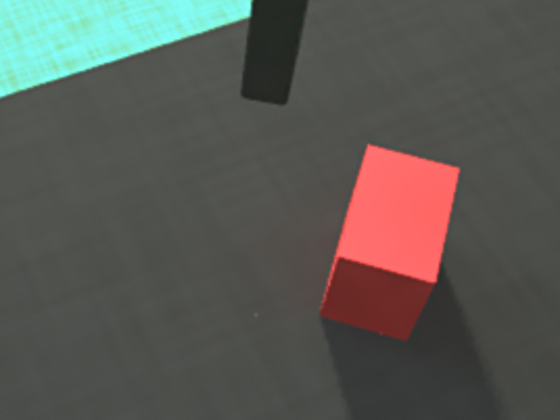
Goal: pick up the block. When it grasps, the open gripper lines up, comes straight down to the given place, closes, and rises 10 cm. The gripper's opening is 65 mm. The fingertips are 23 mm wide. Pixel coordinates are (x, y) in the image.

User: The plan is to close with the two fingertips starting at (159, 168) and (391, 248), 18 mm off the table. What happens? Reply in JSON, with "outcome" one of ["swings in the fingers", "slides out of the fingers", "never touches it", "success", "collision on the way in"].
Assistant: {"outcome": "collision on the way in"}
